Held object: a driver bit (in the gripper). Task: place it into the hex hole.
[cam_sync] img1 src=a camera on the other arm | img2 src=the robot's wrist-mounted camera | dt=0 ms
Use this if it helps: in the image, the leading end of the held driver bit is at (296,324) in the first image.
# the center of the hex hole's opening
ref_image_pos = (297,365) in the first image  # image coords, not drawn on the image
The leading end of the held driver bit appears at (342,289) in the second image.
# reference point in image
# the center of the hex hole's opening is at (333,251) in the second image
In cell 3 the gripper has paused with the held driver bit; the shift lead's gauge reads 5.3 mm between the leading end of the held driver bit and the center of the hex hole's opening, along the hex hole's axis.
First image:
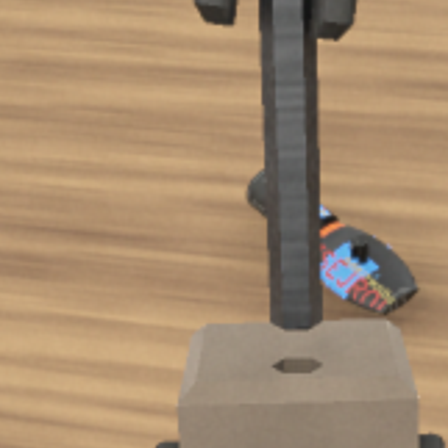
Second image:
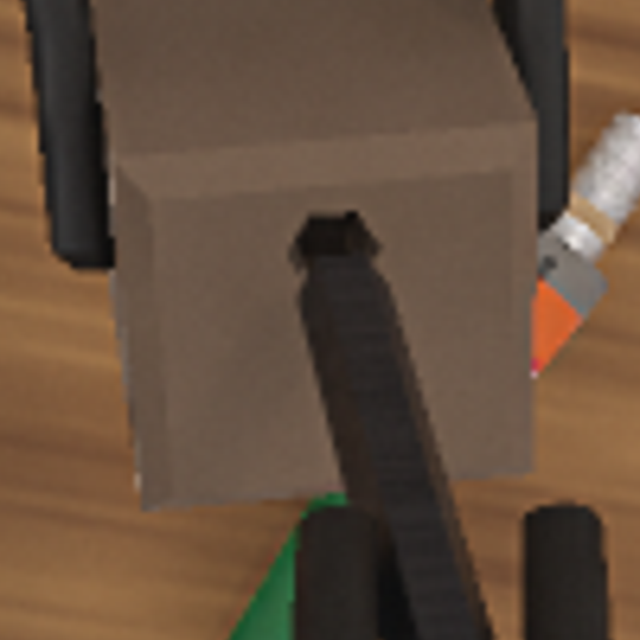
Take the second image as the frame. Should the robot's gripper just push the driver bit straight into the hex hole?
Yes. It's lined up and straight, so guide it straight in.
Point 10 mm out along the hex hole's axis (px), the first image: (295,287)
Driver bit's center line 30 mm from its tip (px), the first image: (289,71)
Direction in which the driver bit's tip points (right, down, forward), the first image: [0.02, 0.90, 0.43]
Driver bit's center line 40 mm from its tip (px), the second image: (434,625)
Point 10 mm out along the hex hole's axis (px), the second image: (353,322)
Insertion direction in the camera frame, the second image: [-0.14, -0.62, 0.77]
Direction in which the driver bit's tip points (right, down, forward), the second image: [-0.14, -0.62, 0.77]
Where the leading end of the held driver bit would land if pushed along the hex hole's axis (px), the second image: (332,252)
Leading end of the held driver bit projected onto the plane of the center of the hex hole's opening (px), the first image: (297,365)
